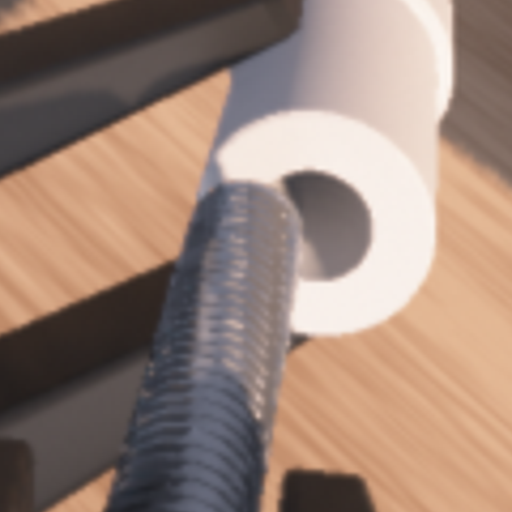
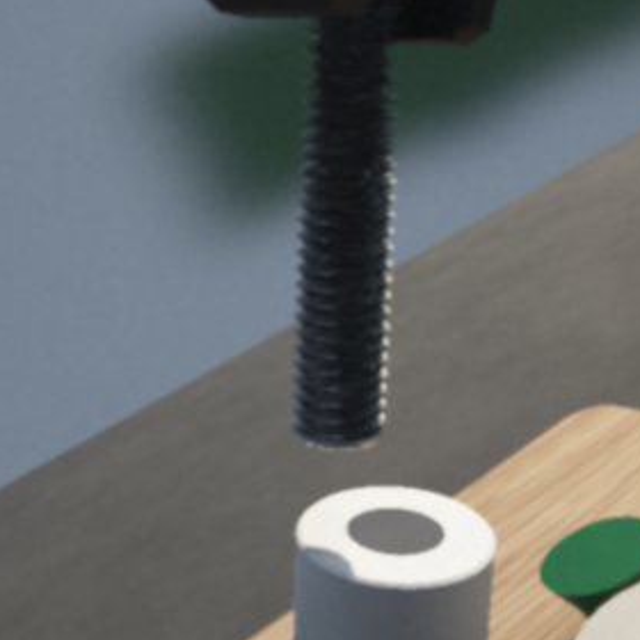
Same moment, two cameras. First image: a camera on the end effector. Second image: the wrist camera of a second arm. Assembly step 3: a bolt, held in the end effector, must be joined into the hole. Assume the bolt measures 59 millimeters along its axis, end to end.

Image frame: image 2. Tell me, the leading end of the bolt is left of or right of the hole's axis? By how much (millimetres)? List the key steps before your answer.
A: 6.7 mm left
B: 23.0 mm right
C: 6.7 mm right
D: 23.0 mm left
Leading end at (337, 432), hole at (395, 530)
Gap along the axis ≈ 11.5 mm
Pushed straight in, it lands at (333, 532)
Its miss has a component of 61.6 px left
Scale that way ≈ 9.21 px/mm
Offset = 61.6 / 9.21 = 6.7 mm
Final answer: A

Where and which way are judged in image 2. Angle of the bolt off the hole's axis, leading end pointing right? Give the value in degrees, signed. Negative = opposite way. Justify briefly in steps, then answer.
Leading end at (337, 432)
30 mm back along its center line: (348, 149)
If it were straight, that would be at (348, 149)
The difference has a component of 0.0 px right
At about 10.02 px/mm, that's 0.0 / 10.02 = 0.0 mm
Its tail end leans asin(0.0 / 30) = 0° that way
Final answer: 0

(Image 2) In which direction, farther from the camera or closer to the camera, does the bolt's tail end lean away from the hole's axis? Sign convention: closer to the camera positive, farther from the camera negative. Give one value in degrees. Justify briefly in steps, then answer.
Leading end at (337, 432)
30 mm back along its center line: (348, 149)
If it were straight, that would be at (348, 149)
The difference has a component of 0.0 px farther from the camera
At about 1.11 px/mm, that's 0.0 / 1.11 = 0.0 mm
Its tail end leans asin(0.0 / 30) = 0° that way
Final answer: 0

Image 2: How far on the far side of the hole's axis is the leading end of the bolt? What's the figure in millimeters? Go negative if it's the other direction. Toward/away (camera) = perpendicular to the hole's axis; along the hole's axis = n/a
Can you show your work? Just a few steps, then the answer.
Image 2: leading end at (337, 432), hole at (395, 530)
Image 1: leading end at (247, 231), hole at (313, 226)
Let g be the gap along the axis, d the offset away from image 2's camera, and s the offset to the right in image 2
s ≈ -6.7 mm
In image 2 it looks 9.4 mm out along the axis: 0.88 g + 0.47 d + 0.02 s = 9.4
In image 1 it looks 1.5 mm out along the axis: 0.46 g - 0.57 d + 0.68 s = 1.5
Solving: g = 11.5 mm, d = -1.3 mm
Final answer: -1.3
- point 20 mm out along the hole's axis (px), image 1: (294, 344)
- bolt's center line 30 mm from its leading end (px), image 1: (199, 440)
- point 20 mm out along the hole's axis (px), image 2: (404, 355)
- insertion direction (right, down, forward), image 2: [-0.04, 0.98, 0.20]
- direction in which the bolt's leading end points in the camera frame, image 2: [-0.04, 0.98, 0.20]
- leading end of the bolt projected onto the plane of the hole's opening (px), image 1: (261, 170)

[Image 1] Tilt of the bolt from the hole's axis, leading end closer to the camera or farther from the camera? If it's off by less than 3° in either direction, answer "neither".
neither
